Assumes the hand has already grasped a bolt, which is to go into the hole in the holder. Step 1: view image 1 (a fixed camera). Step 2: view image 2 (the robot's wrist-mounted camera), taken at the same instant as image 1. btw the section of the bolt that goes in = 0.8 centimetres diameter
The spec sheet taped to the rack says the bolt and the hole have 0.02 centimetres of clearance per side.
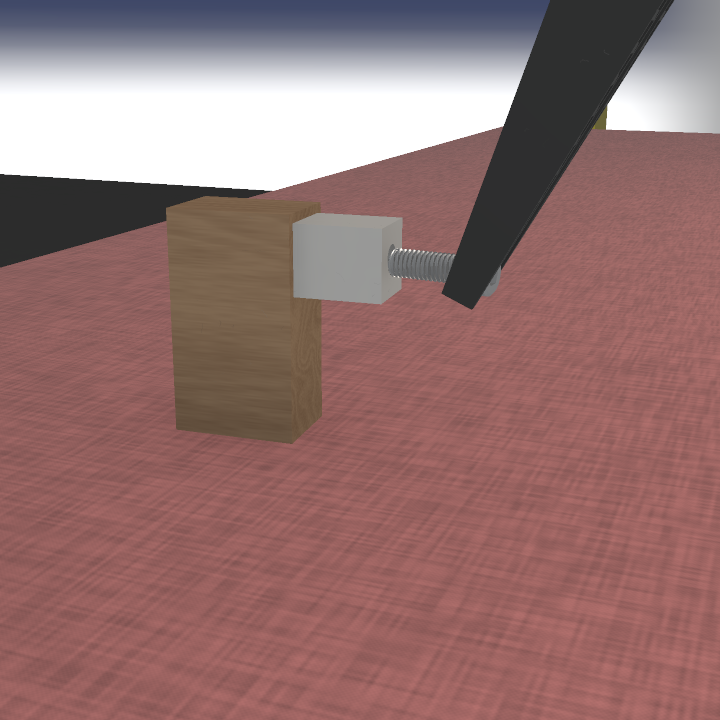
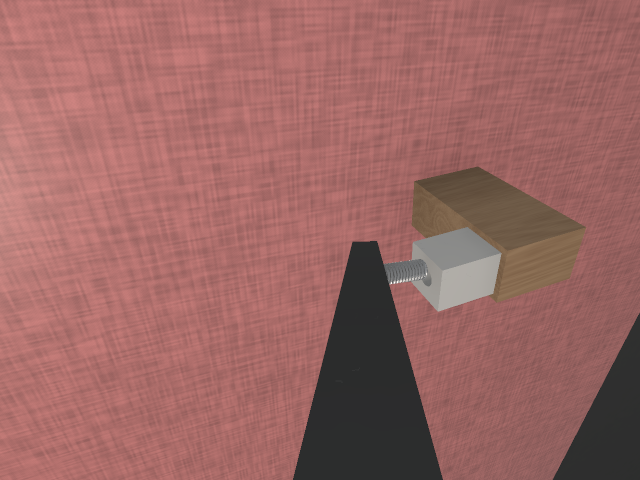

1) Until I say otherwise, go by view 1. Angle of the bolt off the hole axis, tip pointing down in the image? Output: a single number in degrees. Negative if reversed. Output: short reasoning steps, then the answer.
Tip at (394, 262)
10 mm back along its center line: (428, 265)
If it were straight, that would be at (430, 264)
The difference has a component of 1.2 px down in the image
At about 3.79 px/mm, that's 1.2 / 3.79 = 0.3 mm
Its back end leans asin(0.3 / 10) = 2° that way, so its tip points up in the image
So: -2

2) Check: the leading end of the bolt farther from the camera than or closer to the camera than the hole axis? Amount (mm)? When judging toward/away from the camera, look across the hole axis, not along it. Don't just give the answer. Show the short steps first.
View 1: tip at (394, 262), hole at (391, 259)
View 2: tip at (422, 269), hole at (425, 275)
Let g be the gap along the axis, d the offset away from view 1's camera, and s the offset downward in view 1
s ≈ 0.7 mm
In view 1 it looks 0.7 mm out along the axis: 0.96 g + 0.27 d = 0.7
In view 2 it looks -2.7 mm across the axis (down is positive): 0.57 d - 0.82 s = -2.7
Solving: g = 1.8 mm, d = -3.7 mm
So: 3.7 mm closer

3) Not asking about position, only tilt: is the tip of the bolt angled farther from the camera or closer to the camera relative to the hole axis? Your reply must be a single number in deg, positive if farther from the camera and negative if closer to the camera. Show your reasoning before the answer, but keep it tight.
If it were straight, the bolt would be seen about 74° from end-on
It's seen about 64° from end-on
Its back end leans 74 - 64 = 10° closer to the camera, so its tip points farther from the camera
So: +10

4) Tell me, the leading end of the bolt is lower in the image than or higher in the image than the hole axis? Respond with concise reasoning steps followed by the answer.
Tip at (394, 262), hole at (391, 259)
Gap along the axis ≈ 1.8 mm
Pushed straight in, it lands at (387, 261)
Its miss has a component of 2.7 px down in the image
Scale that way ≈ 3.72 px/mm
Offset = 2.7 / 3.72 = 0.7 mm
So: lower

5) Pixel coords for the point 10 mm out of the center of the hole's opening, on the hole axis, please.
(427, 261)

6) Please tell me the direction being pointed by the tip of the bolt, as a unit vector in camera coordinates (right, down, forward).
[-0.88, -0.14, 0.45]

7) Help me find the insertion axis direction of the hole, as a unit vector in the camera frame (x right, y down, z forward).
[-0.95, -0.09, 0.29]

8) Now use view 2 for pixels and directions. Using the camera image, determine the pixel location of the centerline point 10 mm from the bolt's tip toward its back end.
(399, 272)

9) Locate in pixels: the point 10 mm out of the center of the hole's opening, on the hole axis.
(402, 282)

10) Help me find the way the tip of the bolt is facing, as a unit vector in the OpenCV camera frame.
[0.93, -0.09, 0.36]

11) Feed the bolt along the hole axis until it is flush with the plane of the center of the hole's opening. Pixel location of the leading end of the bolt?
(426, 268)

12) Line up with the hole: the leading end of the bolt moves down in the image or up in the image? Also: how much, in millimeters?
2.7 mm down

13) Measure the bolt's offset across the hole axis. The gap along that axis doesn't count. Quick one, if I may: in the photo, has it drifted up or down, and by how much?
Up, 2.7 mm
